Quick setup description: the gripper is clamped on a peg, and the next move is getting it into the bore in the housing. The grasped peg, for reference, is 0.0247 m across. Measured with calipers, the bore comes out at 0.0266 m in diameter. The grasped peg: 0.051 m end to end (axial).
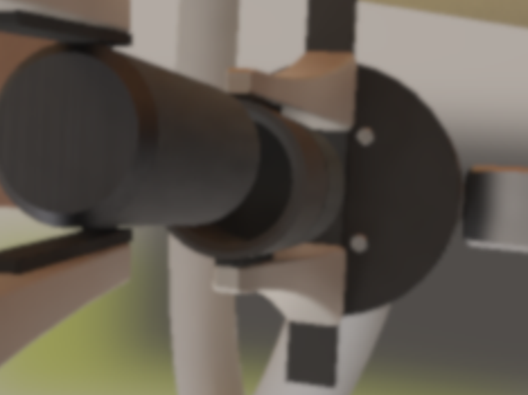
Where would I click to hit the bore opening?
[226, 178]

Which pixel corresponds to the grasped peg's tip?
[194, 153]

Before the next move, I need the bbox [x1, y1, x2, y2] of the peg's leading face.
[140, 95, 251, 212]

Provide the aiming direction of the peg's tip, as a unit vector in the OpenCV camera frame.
[0.41, 0.08, 0.91]

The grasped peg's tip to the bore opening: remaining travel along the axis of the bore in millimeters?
Unclear from nearly end-on: about 17 to 38 mm. A side view would help.

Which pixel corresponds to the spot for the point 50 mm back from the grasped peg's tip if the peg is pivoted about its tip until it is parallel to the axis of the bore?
[83, 135]

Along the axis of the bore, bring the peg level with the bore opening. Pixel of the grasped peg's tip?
[234, 160]

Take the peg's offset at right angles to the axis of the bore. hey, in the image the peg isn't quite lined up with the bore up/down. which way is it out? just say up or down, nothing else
up

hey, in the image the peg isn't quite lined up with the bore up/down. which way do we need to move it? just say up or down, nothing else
down

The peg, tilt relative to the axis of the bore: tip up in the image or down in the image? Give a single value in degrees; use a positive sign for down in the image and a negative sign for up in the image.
0

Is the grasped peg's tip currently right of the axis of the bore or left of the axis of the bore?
Right

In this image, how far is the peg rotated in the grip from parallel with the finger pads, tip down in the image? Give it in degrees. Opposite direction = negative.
5

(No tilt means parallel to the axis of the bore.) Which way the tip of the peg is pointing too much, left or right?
It points too much to the right.

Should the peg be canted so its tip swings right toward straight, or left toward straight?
Left
